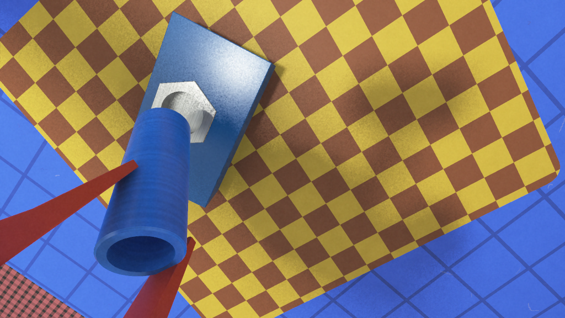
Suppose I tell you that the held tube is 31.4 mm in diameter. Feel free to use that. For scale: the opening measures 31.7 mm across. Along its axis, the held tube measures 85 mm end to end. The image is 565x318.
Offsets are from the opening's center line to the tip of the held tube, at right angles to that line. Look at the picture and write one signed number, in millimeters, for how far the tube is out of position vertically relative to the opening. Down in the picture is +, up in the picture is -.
+7.0 mm

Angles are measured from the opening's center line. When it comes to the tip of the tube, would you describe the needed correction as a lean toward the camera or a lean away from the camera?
Toward

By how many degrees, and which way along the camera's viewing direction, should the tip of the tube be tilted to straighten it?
9.8° toward the camera

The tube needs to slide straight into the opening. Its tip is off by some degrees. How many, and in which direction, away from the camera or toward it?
9.8 degrees, away from the camera.

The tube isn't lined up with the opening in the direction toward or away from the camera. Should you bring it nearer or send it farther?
Farther

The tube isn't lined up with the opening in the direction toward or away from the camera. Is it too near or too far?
Too near

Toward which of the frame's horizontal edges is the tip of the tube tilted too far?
Toward the top edge
